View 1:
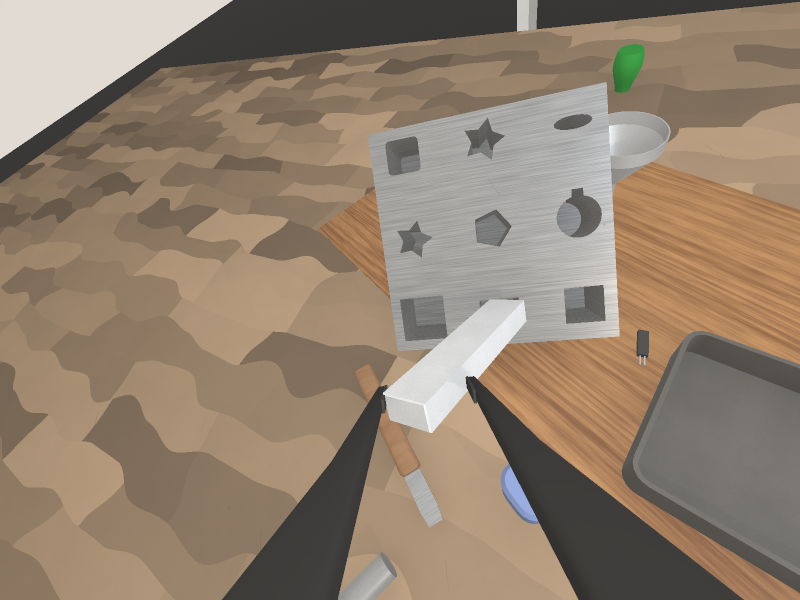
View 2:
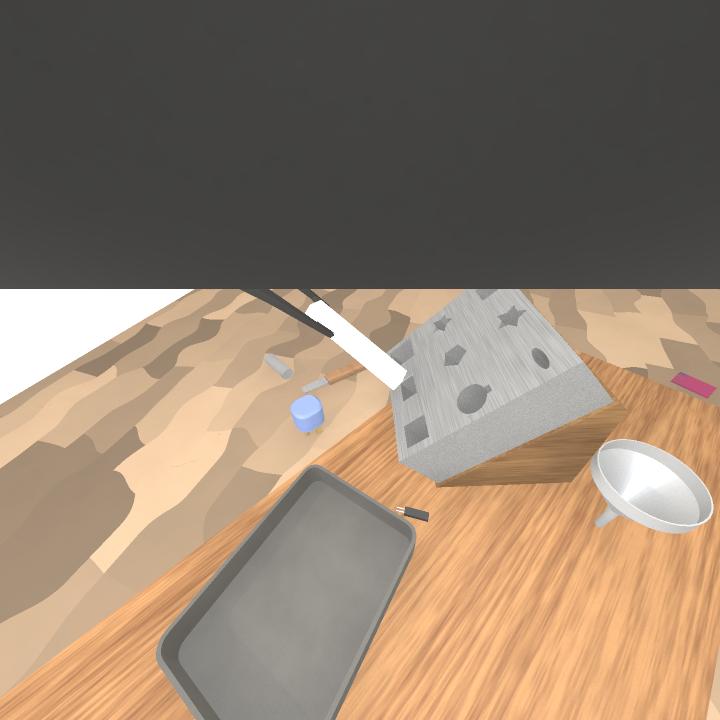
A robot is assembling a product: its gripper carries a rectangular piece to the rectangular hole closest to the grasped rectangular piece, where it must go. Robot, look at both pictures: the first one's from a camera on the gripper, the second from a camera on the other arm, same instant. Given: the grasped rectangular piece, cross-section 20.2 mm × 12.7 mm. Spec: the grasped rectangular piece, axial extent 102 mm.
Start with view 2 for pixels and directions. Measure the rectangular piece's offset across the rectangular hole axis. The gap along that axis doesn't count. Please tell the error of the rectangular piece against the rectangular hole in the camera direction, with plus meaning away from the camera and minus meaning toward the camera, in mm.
-5.8 mm

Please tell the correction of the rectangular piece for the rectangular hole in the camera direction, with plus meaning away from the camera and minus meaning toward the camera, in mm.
+5.8 mm

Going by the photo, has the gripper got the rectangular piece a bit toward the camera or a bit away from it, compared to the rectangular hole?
A bit toward the camera, 5.8 mm.

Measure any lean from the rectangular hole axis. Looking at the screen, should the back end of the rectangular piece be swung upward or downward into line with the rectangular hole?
downward

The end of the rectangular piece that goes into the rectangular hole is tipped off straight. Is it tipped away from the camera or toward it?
toward
